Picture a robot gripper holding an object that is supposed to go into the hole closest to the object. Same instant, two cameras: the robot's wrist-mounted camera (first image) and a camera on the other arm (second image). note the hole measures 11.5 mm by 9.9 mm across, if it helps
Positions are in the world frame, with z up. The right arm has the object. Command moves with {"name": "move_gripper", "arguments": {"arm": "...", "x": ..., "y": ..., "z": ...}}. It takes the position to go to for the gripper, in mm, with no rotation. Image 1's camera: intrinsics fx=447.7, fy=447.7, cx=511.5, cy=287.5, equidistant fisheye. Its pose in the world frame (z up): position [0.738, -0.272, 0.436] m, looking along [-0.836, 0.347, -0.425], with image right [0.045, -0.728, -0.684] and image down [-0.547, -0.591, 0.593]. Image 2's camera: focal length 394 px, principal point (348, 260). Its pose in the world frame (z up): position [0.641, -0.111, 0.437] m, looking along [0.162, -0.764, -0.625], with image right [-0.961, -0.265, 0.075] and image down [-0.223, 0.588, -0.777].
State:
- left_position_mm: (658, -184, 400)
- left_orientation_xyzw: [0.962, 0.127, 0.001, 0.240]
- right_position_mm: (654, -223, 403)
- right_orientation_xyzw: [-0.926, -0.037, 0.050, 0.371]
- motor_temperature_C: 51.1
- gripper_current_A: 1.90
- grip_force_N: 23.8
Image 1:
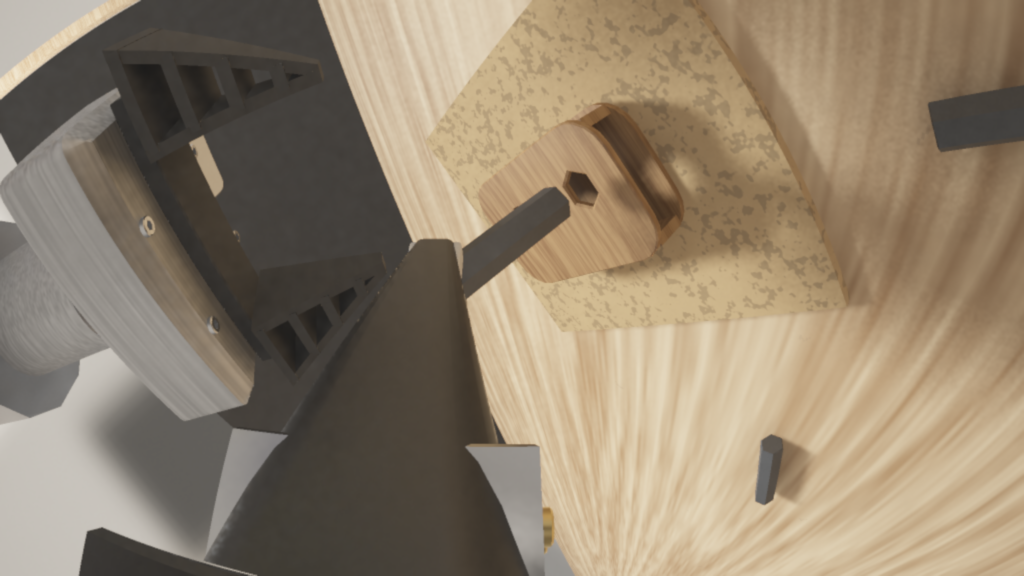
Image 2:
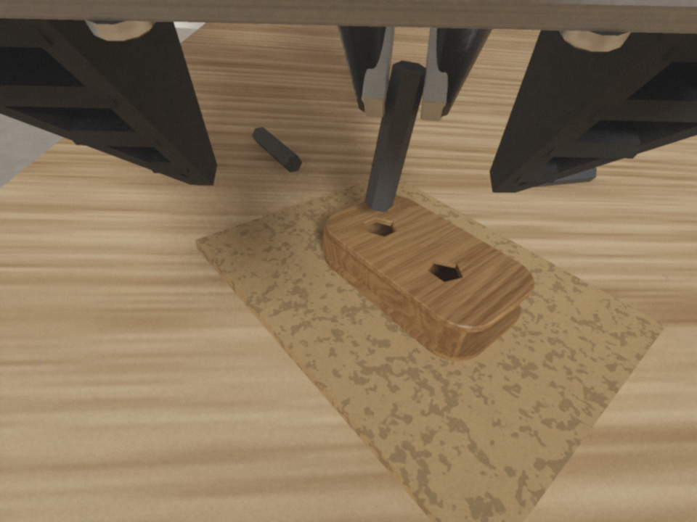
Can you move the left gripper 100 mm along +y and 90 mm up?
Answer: {"name": "move_gripper", "arguments": {"arm": "left", "x": 658, "y": -84, "z": 490}}
